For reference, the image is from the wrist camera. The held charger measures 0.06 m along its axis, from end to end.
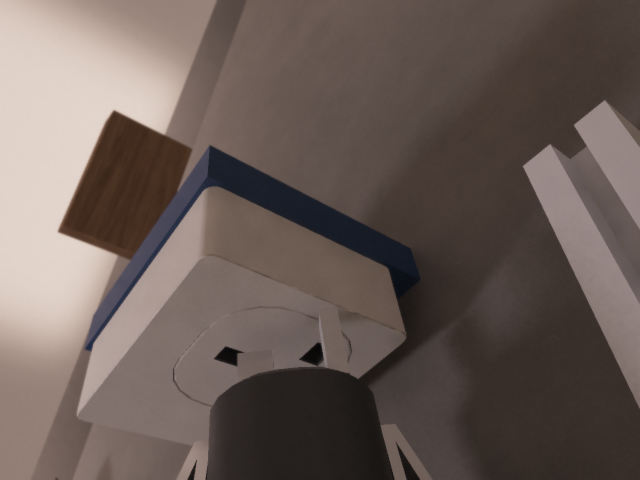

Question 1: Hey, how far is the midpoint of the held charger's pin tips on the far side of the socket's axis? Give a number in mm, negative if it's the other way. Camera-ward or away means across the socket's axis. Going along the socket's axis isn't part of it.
-12.4

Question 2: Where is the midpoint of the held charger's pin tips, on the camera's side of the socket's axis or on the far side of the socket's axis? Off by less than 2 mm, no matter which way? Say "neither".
Camera's side

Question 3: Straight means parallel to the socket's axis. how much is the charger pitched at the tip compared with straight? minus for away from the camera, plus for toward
-4°

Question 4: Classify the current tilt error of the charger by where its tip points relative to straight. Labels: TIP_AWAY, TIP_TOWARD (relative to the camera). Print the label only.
TIP_AWAY

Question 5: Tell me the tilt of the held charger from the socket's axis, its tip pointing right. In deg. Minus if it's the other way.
-1

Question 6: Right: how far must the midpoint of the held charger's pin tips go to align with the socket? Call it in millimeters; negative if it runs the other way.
-6.2

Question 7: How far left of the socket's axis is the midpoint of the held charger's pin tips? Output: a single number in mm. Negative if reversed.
-6.2

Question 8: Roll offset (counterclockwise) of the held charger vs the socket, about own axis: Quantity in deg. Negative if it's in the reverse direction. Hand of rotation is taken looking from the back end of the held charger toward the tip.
37

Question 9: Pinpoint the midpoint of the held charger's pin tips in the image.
(287, 352)

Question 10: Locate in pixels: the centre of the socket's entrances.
(262, 366)

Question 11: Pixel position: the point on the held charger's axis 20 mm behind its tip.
(294, 428)

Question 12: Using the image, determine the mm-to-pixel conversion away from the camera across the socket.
2.3

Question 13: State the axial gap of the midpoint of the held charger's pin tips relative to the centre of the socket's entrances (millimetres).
5.2

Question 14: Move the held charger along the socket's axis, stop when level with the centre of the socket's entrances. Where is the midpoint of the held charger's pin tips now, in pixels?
(286, 334)
